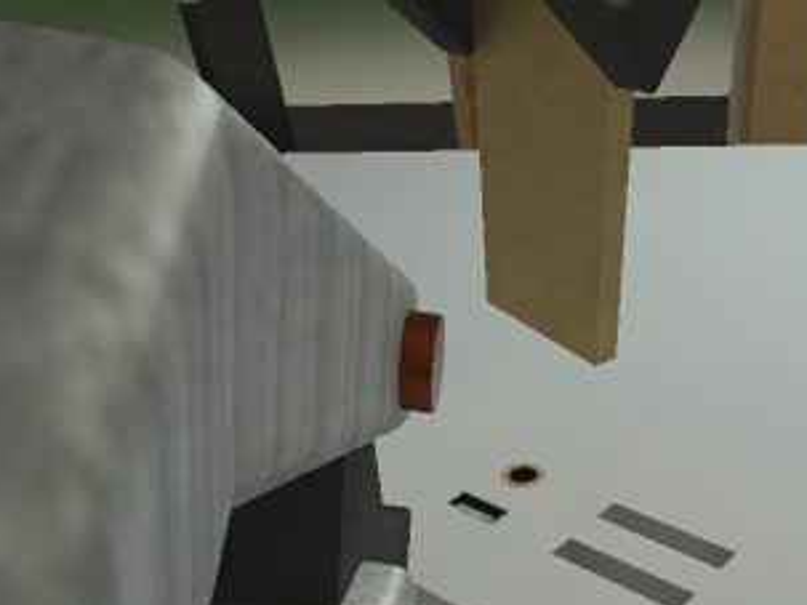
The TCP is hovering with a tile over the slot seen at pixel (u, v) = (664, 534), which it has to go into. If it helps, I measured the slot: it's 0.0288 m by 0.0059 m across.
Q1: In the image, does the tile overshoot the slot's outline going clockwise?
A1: Yes.
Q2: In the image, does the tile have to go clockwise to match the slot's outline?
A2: No.
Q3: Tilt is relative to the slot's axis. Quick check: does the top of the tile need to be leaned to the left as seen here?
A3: Yes.
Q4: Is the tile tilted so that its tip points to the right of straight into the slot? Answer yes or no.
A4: no
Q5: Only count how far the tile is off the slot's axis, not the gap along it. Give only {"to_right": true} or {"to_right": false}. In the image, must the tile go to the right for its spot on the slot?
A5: {"to_right": true}
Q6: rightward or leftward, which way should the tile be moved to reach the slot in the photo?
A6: rightward
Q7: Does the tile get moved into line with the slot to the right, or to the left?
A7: right
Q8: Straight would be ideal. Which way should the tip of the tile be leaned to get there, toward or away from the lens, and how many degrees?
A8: Toward the lens, 2.6°
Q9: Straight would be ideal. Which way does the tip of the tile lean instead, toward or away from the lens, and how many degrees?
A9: Away from the lens, 2.6°
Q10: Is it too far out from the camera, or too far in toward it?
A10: Too far out from the camera, 2.4 mm.
